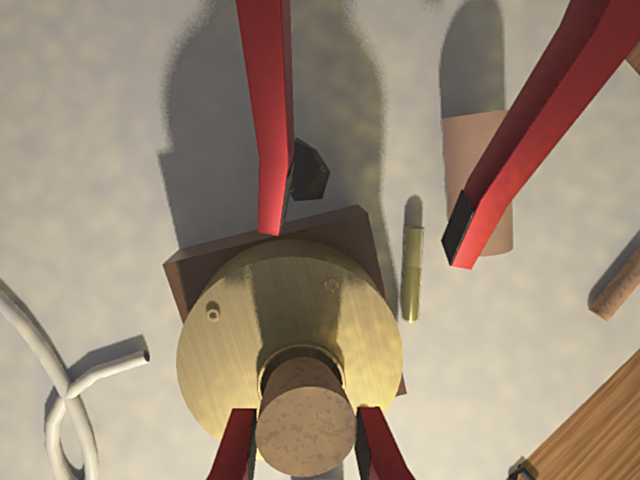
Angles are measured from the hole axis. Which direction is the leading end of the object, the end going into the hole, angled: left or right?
left
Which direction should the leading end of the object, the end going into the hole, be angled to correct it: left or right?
right
